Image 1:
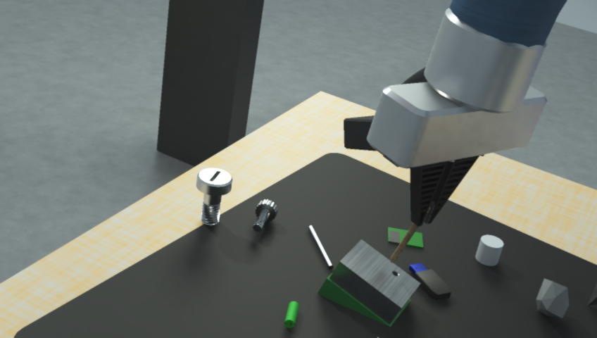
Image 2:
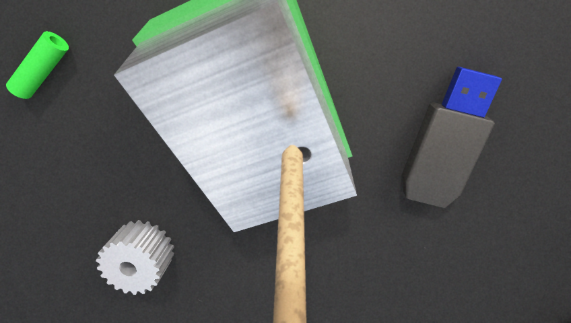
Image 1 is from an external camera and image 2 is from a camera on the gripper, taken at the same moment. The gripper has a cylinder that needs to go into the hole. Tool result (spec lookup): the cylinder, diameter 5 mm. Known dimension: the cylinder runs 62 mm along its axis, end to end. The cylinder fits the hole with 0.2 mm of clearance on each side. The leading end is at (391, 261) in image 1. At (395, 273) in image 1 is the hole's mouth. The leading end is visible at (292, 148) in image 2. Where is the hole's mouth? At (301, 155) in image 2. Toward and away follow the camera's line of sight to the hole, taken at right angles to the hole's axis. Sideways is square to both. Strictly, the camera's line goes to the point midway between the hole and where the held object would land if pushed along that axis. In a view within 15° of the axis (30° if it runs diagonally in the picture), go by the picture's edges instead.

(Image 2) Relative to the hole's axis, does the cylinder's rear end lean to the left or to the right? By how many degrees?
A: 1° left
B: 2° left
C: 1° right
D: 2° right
B

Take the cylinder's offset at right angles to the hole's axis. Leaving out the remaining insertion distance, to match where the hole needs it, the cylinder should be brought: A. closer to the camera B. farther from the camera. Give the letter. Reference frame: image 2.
B

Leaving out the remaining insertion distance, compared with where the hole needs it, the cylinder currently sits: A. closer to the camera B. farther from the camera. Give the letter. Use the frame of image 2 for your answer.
A
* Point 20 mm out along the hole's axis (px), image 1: (407, 256)
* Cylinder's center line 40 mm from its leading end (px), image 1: (414, 227)
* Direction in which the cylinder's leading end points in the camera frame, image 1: [-0.37, 0.72, 0.58]
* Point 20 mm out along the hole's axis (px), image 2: (305, 209)
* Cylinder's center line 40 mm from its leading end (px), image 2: (290, 300)
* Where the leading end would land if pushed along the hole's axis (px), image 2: (291, 133)
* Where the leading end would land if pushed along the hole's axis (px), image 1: (387, 267)

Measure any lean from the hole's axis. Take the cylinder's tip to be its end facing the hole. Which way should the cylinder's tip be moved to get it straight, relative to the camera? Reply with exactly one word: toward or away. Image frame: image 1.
toward
